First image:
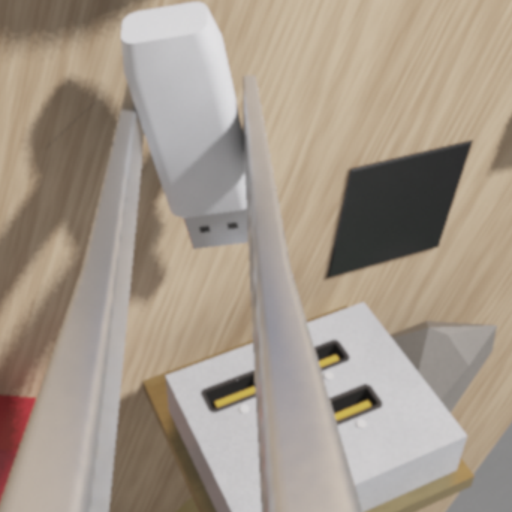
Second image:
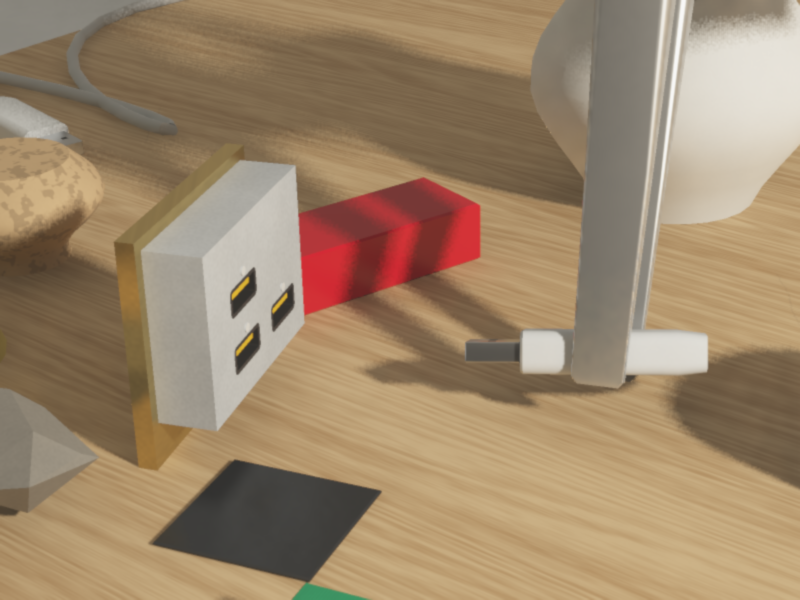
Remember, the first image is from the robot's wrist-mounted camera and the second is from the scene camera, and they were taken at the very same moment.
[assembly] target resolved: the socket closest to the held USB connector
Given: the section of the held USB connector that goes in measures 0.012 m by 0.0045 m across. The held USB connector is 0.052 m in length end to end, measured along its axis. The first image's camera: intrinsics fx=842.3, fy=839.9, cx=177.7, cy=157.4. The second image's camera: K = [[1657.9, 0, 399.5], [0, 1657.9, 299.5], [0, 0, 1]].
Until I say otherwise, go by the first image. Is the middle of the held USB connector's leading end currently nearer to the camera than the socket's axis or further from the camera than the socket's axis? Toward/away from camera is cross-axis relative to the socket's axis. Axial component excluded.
further
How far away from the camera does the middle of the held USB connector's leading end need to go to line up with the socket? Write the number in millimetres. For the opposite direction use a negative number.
-5
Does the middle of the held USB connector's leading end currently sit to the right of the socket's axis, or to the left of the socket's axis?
left
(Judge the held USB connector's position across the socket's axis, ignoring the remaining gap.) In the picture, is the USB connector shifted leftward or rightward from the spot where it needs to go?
It's shifted leftward.
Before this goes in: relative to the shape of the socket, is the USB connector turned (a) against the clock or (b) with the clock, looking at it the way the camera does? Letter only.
b
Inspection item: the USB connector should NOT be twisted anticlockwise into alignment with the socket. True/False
False
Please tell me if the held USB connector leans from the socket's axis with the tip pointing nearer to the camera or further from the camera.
further
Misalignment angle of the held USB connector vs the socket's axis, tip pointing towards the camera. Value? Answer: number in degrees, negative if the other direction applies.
-6
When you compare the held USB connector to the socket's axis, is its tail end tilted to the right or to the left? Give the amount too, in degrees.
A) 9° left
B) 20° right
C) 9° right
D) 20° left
A
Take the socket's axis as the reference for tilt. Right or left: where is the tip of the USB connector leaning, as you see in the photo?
right
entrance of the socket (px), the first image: [234, 391]
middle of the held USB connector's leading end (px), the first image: [223, 237]
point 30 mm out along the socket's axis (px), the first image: [233, 301]
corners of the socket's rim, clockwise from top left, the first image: [204, 392], [254, 373], [263, 389], [213, 409]
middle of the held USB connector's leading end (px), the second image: [467, 350]
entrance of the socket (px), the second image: [282, 307]
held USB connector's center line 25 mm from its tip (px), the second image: [581, 351]
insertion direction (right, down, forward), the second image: [-0.95, -0.11, 0.28]
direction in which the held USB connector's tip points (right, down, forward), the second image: [-0.99, -0.01, 0.13]
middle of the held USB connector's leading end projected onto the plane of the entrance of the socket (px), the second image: [283, 327]
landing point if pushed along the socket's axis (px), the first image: [225, 373]
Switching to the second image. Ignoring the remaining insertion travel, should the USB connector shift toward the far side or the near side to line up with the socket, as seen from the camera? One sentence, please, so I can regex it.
It should shift toward the near side.
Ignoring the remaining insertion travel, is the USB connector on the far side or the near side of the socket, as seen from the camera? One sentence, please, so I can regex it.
It is on the far side.
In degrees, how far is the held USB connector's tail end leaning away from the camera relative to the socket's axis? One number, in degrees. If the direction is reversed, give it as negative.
9
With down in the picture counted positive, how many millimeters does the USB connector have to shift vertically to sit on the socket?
-5 mm
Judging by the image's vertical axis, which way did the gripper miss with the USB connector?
Down
